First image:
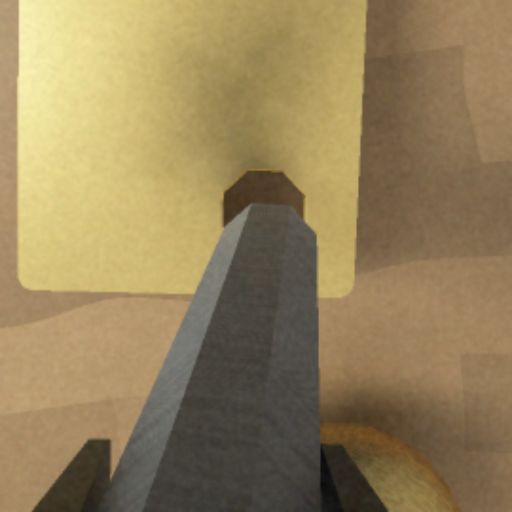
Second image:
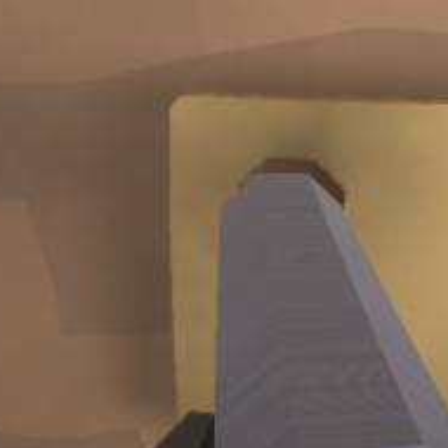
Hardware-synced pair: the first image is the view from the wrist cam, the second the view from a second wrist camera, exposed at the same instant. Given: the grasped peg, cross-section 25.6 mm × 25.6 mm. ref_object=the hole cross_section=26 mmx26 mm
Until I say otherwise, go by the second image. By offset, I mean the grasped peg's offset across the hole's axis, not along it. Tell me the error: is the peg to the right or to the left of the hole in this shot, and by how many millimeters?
To the left, 0.9 millimeters
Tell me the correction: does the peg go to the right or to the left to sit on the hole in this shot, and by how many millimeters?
To the right, 0.9 millimeters
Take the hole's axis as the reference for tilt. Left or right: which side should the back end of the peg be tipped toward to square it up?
Left
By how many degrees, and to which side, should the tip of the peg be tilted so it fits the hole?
9° to the right
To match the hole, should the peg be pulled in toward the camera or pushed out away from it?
Pushed out
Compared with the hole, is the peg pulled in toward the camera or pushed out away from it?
Pulled in
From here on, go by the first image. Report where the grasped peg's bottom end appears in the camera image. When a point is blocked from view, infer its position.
(269, 248)
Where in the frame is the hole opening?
(263, 211)
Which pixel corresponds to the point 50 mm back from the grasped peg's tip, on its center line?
(248, 352)
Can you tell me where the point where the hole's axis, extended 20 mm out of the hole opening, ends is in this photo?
(268, 236)
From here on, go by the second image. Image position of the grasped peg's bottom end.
(281, 229)
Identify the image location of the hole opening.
(290, 212)
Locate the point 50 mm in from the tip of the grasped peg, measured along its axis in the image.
(303, 331)
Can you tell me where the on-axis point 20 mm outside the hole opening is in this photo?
(283, 238)
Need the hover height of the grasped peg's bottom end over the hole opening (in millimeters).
22.3 mm
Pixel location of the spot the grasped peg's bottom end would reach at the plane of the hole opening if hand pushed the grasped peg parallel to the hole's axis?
(289, 201)
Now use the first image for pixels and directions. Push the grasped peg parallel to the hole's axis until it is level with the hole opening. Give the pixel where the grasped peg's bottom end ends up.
(264, 220)
